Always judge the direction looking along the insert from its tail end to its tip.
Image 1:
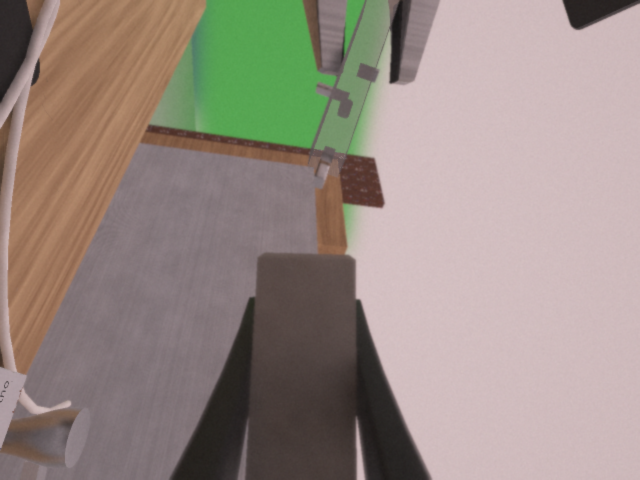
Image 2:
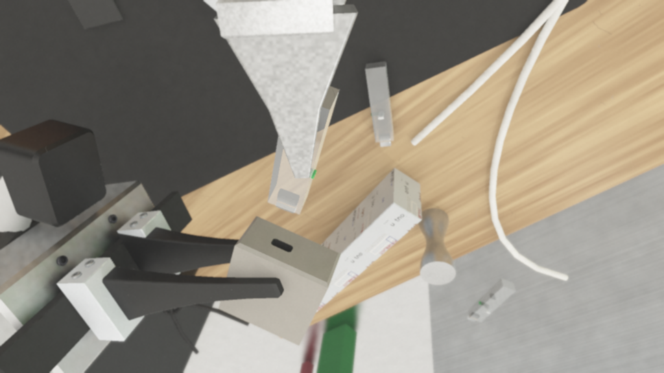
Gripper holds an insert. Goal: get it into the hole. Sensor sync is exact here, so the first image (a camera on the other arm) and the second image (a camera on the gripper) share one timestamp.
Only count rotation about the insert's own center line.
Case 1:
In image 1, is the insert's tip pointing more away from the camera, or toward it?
toward

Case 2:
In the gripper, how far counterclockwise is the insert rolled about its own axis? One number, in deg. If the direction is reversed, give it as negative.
-14
